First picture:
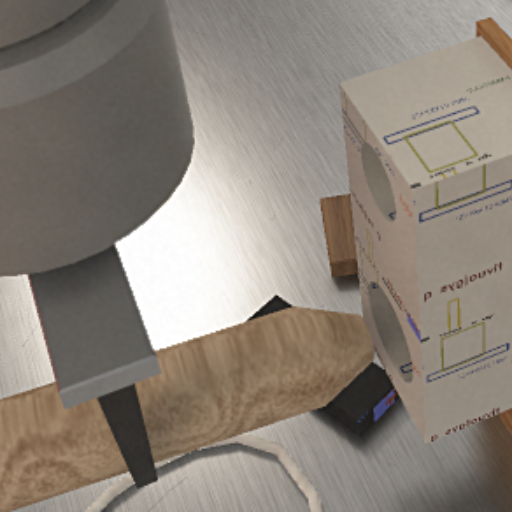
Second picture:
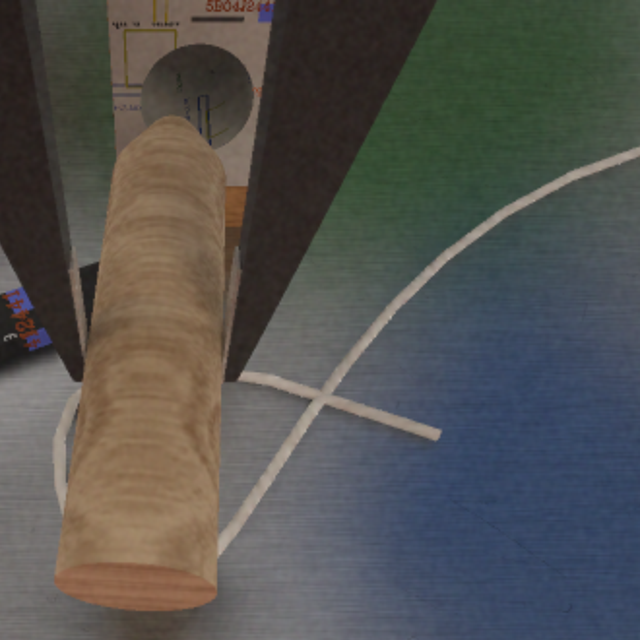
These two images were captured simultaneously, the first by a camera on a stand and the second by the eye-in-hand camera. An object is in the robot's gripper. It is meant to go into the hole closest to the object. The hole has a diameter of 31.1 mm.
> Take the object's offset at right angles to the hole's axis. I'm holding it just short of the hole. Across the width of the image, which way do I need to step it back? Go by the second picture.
To the right.

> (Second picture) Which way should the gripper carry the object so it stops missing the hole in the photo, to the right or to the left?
It should carry it to the right.

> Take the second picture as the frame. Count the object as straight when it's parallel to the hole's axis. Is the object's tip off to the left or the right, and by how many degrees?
The right, 4°

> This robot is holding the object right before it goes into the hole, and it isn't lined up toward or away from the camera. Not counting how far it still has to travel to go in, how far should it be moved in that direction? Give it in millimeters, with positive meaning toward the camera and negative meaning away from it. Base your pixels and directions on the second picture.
+6.7 mm

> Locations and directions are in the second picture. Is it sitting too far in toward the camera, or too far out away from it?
Too far out away from it
